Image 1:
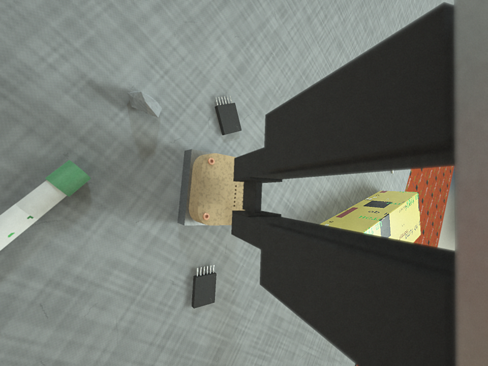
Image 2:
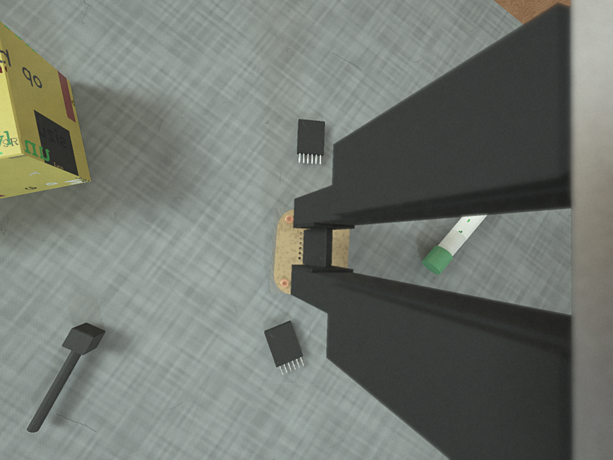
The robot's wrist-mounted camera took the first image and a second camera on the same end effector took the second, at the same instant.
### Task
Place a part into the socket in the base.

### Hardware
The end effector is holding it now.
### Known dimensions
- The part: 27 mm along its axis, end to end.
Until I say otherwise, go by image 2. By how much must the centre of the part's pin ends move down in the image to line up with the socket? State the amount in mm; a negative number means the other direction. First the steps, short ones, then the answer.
Tip at (300, 246), socket at (300, 245)
Gap along the axis ≈ 7.2 mm
Pushed straight in, it lands at (299, 247)
Its miss has a component of 1.2 px down in the image
Scale that way ≈ 1.93 px/mm
Offset = 1.2 / 1.93 = 0.6 mm
So: -0.6

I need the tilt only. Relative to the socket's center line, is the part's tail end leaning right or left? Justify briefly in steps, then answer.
Tip at (300, 246)
20 mm back along its center line: (321, 247)
If it were straight, that would be at (306, 246)
The difference has a component of 15.3 px right
At about 2.29 px/mm, that's 15.3 / 2.29 = 6.7 mm
Its tail end leans asin(6.7 / 20) = 20° that way, so its tip points left
So: right
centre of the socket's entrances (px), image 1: (235, 195)
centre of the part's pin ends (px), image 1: (242, 195)
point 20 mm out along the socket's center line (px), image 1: (255, 198)
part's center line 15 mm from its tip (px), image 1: (251, 196)
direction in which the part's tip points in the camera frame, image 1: [-0.32, 0.02, 0.95]
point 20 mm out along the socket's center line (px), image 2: (305, 245)
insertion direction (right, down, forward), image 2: [-0.13, 0.07, 0.99]
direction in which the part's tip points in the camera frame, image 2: [-0.46, 0.04, 0.89]
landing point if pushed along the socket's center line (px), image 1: (236, 195)
